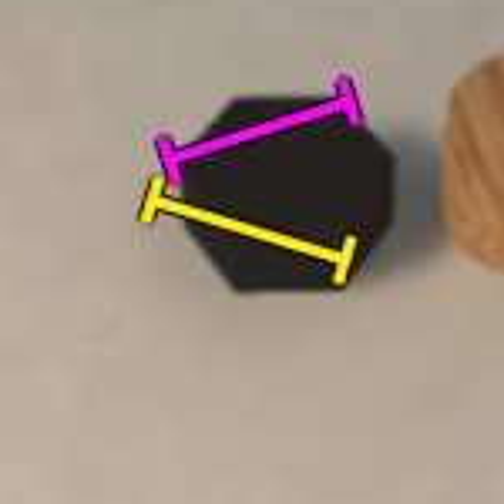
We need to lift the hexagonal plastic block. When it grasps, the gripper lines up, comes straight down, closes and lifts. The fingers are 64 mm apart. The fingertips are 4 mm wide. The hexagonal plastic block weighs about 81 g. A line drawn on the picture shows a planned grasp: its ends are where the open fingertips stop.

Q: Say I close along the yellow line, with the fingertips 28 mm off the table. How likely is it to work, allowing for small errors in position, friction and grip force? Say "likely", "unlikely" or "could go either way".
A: unlikely
